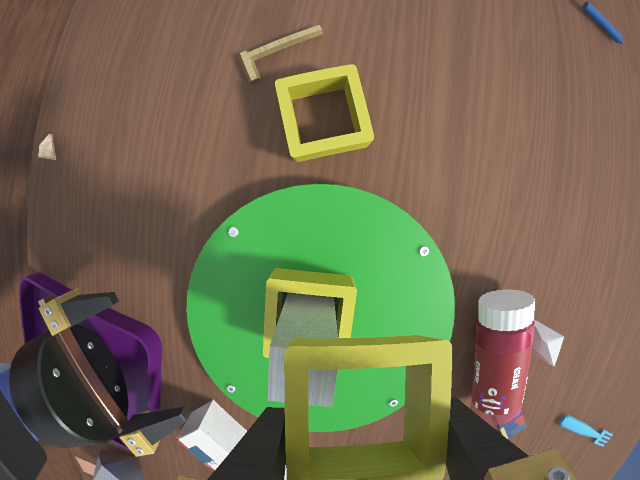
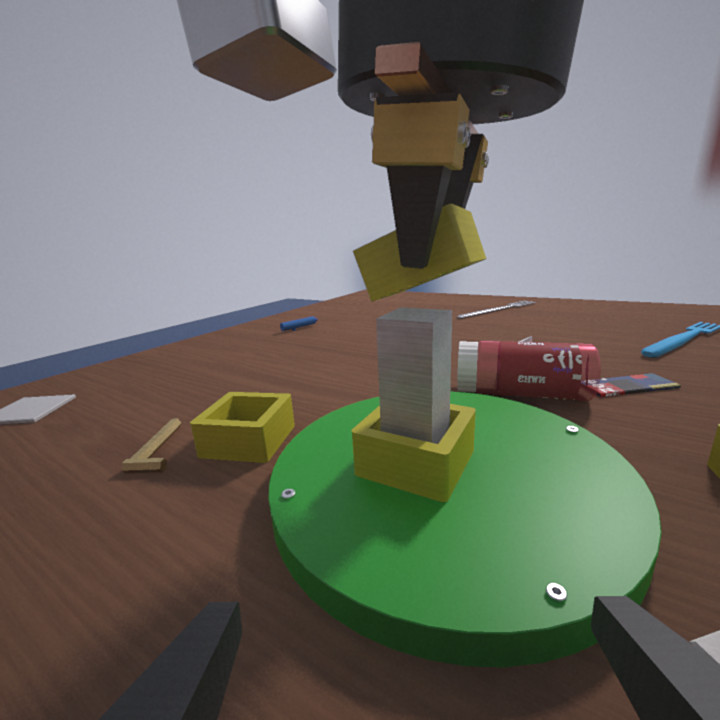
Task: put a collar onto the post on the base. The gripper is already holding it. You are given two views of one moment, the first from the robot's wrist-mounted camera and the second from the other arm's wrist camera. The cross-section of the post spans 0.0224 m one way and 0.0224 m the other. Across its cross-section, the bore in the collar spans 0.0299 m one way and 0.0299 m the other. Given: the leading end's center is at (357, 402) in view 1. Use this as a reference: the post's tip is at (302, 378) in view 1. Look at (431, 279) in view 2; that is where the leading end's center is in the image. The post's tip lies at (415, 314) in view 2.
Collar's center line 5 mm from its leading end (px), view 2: (427, 268)
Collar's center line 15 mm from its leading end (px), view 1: (366, 418)
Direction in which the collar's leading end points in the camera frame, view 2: [0.35, 0.93, 0.11]
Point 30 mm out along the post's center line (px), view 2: (414, 232)
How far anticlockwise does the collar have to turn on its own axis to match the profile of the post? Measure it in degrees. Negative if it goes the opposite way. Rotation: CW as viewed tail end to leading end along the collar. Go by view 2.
-5
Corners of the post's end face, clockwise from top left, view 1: (269, 345), (339, 352), (332, 406), (267, 400)
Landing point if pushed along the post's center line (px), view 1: (354, 383)
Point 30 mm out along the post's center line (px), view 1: (295, 441)
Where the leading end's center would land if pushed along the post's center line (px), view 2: (431, 305)
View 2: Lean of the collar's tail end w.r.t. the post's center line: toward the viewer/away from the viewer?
Away
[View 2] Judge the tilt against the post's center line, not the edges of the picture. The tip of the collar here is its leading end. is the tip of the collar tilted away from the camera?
no
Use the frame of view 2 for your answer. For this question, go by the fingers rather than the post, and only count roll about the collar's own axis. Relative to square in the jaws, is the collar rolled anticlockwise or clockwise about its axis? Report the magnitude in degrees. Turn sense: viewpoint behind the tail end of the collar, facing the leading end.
1° clockwise
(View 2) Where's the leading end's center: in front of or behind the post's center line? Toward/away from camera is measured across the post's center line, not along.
Behind
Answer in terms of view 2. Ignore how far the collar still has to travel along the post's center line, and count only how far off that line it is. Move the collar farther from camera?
No
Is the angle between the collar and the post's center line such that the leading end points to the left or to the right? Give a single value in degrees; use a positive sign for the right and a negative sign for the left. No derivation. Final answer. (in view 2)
19
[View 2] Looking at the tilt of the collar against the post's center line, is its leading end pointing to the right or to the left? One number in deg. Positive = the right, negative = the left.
19
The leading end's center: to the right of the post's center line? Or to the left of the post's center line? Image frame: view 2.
Right
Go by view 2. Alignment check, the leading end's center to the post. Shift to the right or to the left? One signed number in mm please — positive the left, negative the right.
6.5
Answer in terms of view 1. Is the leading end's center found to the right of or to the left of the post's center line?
Right
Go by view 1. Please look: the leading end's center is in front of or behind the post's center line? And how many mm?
2.5 mm behind
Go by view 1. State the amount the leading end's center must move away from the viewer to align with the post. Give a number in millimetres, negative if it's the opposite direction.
-2.5
